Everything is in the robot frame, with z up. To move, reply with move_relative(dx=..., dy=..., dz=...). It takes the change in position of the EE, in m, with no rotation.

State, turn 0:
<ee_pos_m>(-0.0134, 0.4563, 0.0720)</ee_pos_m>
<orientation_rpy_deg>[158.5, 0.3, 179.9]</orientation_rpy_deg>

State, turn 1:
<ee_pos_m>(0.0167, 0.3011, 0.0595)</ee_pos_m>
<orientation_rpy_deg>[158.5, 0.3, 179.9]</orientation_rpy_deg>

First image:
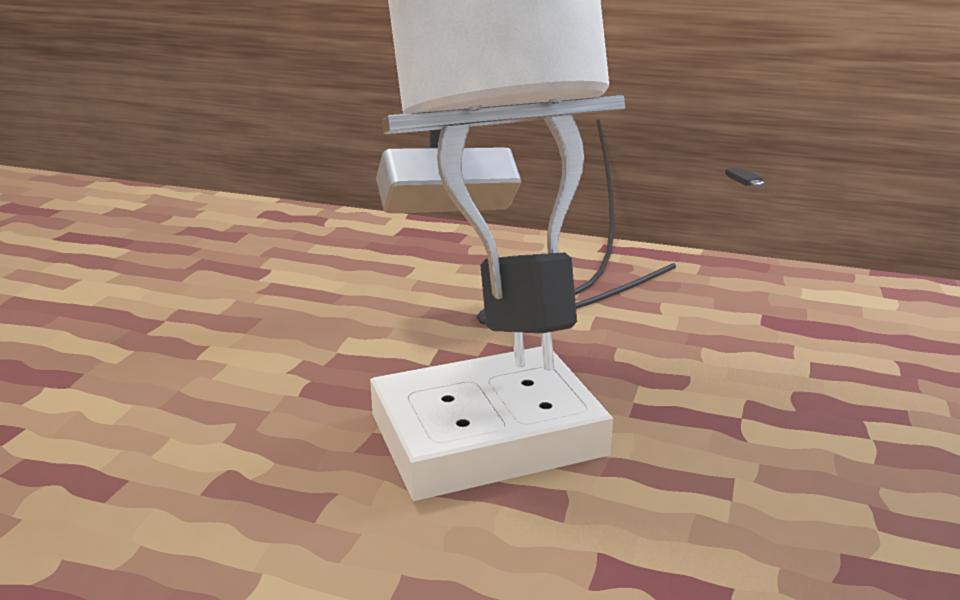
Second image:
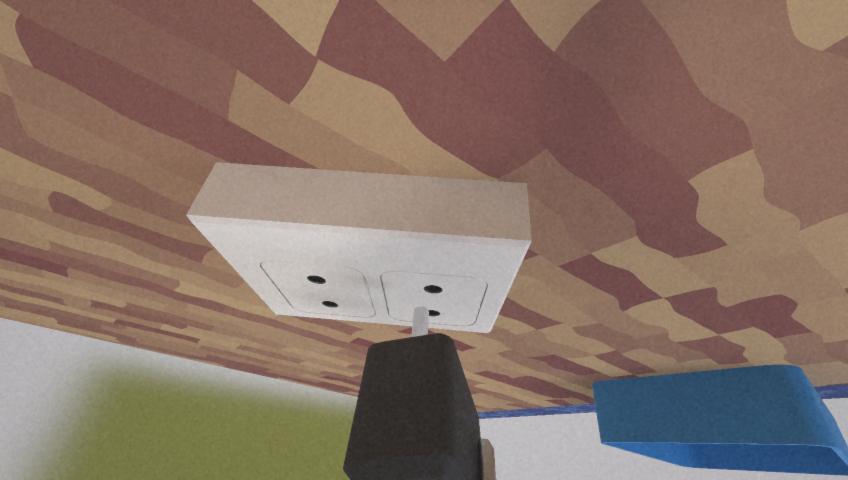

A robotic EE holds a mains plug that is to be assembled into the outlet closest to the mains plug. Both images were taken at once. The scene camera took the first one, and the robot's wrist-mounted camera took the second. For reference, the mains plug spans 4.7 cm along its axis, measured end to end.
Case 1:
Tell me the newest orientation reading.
[158.5, 0.3, 179.9]
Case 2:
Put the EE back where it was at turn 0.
move_relative(dx=-0.0301, dy=0.1552, dz=0.0125)
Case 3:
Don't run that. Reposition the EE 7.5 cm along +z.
move_relative(dx=0.0000, dy=0.0000, dz=0.0750)
